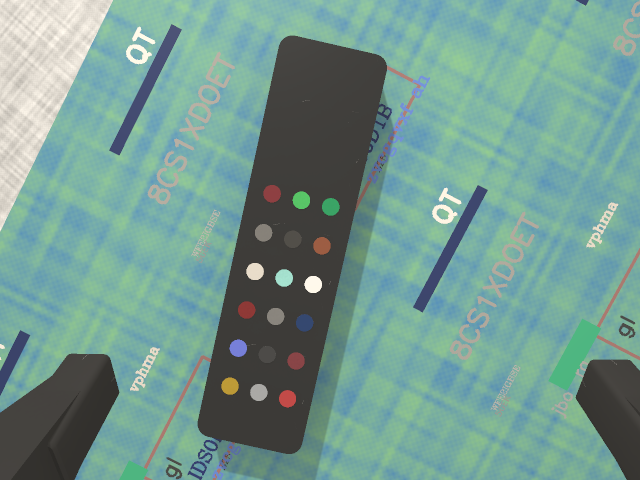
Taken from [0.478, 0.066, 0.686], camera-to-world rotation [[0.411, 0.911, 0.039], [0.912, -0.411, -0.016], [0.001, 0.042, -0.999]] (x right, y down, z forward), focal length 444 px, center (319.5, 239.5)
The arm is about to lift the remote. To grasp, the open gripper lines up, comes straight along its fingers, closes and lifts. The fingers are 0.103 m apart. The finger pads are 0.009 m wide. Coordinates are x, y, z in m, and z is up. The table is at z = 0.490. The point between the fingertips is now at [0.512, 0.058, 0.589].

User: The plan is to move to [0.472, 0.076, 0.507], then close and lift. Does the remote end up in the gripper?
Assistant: No.
